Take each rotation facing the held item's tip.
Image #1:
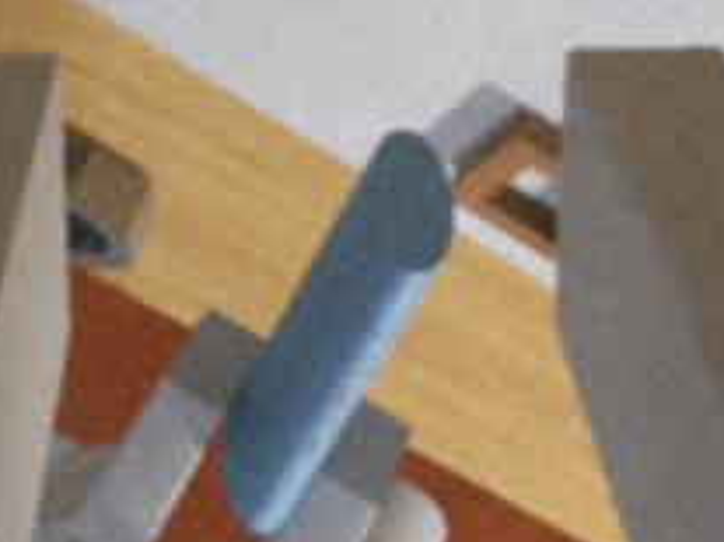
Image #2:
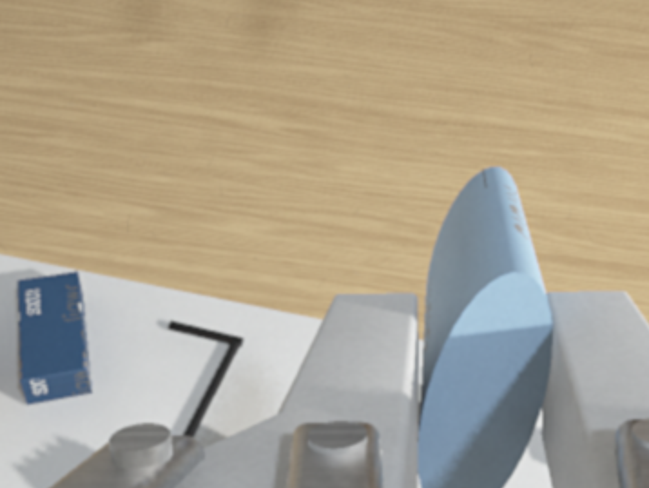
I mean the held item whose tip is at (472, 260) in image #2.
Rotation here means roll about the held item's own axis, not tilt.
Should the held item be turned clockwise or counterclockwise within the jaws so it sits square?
Clockwise
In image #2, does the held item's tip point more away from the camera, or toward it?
Away
